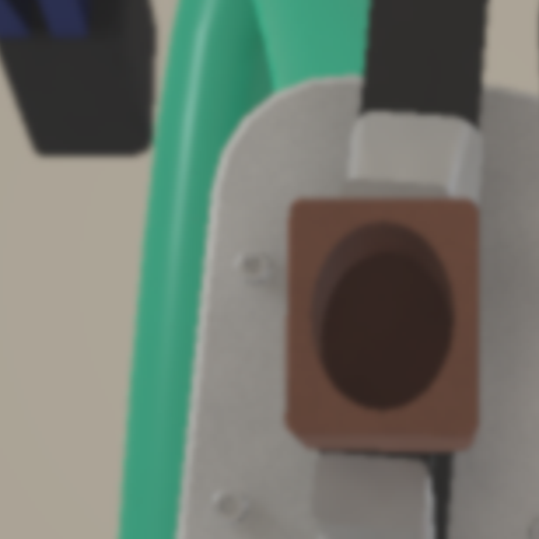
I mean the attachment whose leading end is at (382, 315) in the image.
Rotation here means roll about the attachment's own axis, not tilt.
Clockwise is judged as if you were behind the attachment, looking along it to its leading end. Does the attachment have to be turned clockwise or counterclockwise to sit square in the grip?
Counterclockwise

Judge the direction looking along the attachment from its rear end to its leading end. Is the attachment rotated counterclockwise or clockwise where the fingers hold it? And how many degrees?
Clockwise, 4°

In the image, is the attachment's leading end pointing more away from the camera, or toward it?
Toward

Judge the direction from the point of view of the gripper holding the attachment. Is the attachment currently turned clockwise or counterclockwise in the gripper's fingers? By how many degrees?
Clockwise, 4°

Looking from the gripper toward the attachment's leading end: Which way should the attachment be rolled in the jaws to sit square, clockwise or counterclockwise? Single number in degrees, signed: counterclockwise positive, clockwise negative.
4
